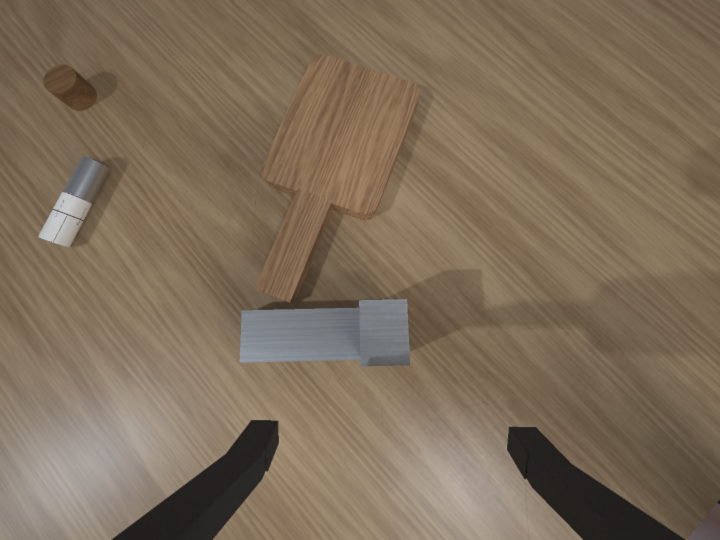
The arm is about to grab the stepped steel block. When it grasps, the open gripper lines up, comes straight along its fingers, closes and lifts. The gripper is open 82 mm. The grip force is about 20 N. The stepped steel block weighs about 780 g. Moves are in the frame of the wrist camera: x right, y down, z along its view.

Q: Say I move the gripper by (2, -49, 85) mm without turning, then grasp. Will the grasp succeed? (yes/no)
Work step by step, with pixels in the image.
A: Open fingertips: (314, 285) and (450, 288)
Their height above the table: 37 mm
Way in: clear.
The fingers overlap it by 32 mm from their tips.
They meet a corner or a slope.
That's too steep for friction to hold.
Answer: no
